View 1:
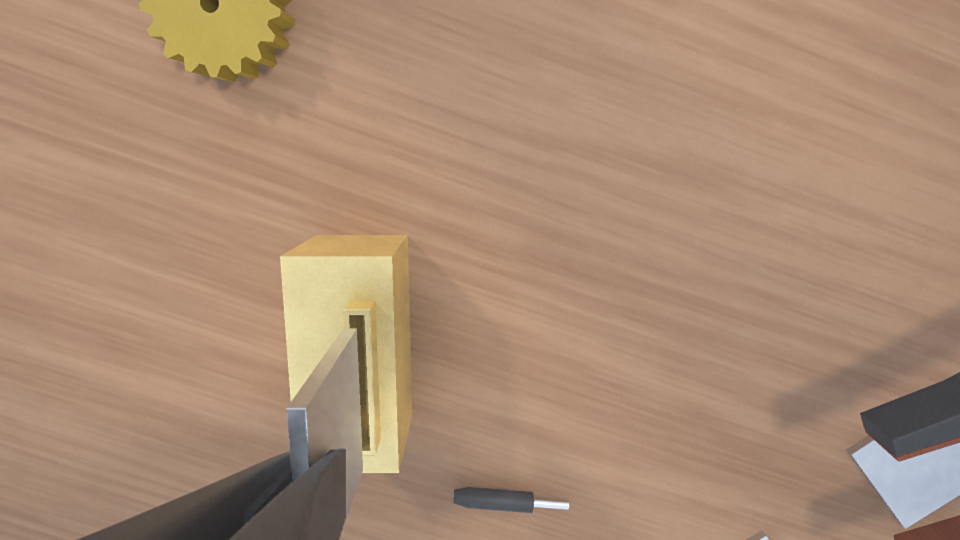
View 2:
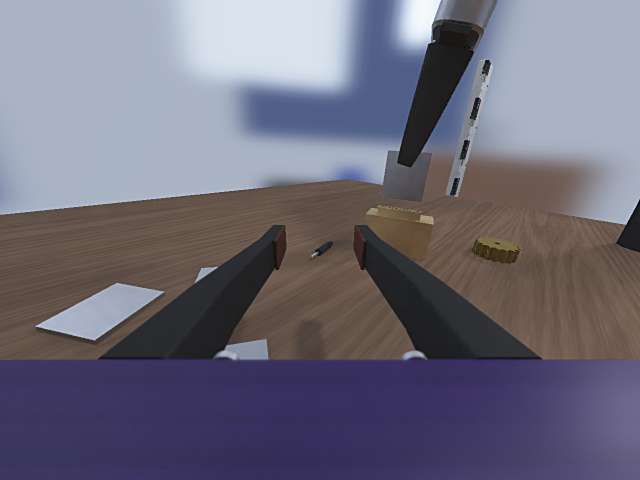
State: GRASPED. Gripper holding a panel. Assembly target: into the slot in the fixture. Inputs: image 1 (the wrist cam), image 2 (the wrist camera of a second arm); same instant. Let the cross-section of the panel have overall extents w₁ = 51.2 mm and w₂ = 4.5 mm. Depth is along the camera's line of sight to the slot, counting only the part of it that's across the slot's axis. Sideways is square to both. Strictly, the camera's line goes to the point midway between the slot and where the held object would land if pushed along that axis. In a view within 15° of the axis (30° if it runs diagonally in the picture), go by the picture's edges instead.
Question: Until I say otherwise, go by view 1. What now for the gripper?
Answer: It's lined up and straight, so push it straight in.
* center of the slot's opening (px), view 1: [359, 384]
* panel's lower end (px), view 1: [353, 401]
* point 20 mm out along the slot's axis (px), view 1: [347, 409]
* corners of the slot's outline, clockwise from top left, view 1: [348, 314], [364, 314], [370, 450], [355, 450]
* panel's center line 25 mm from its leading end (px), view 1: [336, 437]
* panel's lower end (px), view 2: [400, 199]
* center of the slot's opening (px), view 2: [399, 208]
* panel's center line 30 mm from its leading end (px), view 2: [405, 175]
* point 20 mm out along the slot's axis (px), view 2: [402, 193]
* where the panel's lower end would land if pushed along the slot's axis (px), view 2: [399, 208]
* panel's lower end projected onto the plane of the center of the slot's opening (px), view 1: [360, 385]
